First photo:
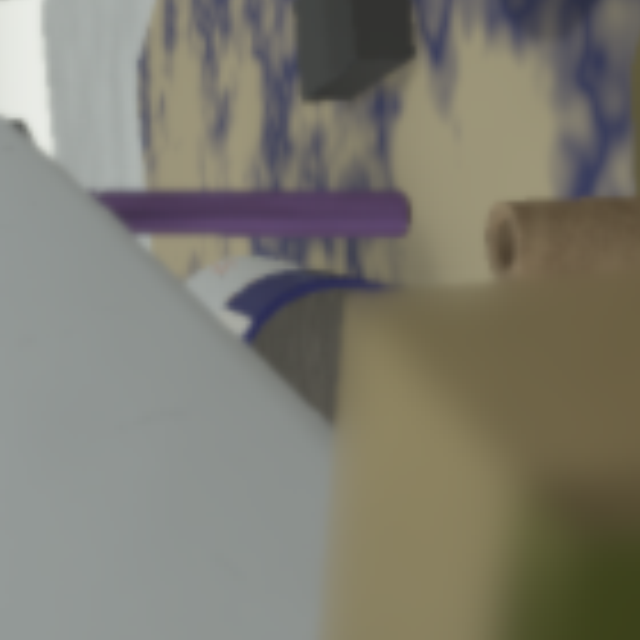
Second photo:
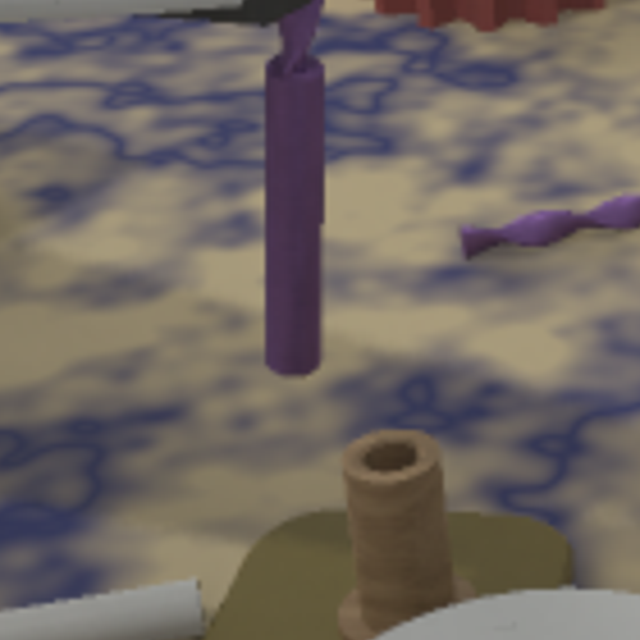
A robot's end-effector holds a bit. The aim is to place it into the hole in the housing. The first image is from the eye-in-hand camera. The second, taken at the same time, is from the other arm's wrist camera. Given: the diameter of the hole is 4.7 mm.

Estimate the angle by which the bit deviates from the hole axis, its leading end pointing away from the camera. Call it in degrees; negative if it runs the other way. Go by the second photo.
5

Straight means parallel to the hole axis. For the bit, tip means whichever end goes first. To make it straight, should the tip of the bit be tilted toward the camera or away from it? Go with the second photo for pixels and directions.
The tip should be tilted 5° toward the camera.

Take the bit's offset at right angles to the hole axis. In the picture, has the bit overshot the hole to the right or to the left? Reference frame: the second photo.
It has overshot to the left.

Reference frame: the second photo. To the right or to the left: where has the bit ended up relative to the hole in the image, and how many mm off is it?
To the left, 7.0 mm

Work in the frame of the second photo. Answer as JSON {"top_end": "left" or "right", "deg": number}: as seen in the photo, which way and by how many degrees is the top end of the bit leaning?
{"top_end": "right", "deg": 6}

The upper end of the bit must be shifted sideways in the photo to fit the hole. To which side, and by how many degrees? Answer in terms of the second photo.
Left, 6°

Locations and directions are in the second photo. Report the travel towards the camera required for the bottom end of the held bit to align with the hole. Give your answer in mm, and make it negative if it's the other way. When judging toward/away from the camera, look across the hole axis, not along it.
-1.5

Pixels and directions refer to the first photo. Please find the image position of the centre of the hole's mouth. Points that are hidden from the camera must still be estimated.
(502, 244)

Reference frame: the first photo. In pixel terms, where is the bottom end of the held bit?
(406, 213)

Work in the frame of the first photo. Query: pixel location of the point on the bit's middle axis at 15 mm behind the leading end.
(237, 213)

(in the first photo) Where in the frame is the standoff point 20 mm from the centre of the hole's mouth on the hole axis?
(289, 252)

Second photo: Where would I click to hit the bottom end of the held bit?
(293, 365)

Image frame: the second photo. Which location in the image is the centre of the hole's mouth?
(391, 454)

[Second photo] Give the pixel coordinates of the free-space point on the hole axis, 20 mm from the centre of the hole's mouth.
(367, 249)

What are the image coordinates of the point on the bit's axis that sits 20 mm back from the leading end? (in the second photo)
(294, 153)

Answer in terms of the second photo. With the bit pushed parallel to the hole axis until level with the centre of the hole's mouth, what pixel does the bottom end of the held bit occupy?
(308, 476)

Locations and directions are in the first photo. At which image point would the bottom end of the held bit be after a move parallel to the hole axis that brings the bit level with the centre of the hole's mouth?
(529, 208)

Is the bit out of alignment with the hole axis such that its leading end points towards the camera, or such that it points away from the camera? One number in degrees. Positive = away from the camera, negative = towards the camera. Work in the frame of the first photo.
-7

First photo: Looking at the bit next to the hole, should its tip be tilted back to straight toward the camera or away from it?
Its tip should be tilted back away from the camera.
